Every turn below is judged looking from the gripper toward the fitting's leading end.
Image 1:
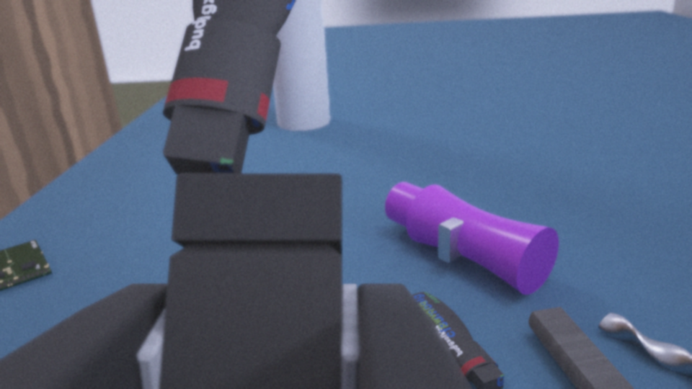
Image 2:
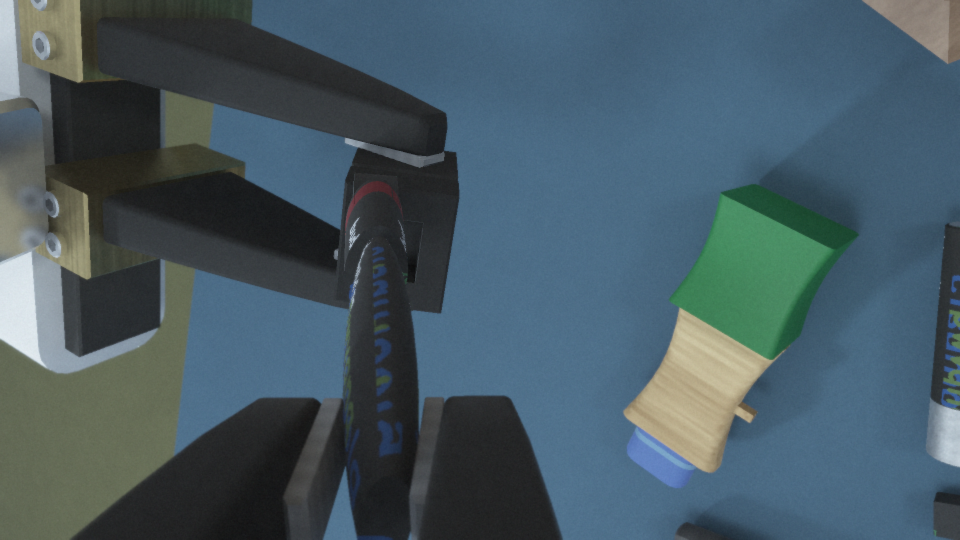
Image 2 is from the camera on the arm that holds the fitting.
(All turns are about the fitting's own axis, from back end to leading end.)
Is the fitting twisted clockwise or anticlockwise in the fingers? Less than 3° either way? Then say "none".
clockwise

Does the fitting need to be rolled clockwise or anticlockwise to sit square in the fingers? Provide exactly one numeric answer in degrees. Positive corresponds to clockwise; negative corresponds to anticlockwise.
-10

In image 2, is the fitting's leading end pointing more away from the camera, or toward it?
away
